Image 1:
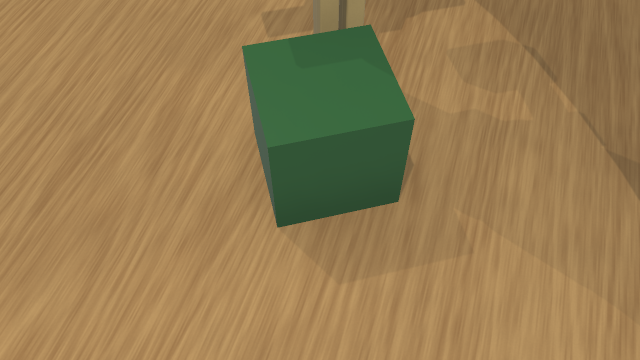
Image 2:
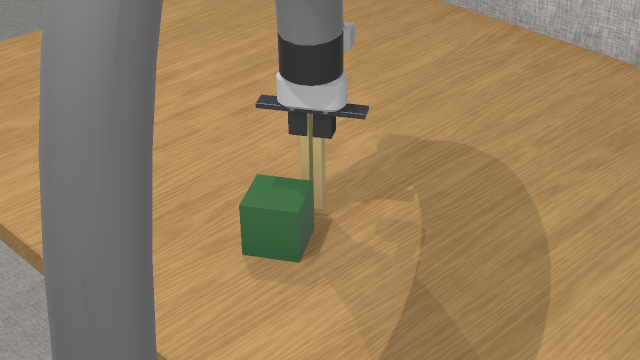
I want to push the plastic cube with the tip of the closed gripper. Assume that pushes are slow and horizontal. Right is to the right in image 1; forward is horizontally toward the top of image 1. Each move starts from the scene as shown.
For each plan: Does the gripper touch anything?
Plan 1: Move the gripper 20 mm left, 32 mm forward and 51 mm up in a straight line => No
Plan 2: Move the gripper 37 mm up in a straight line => No
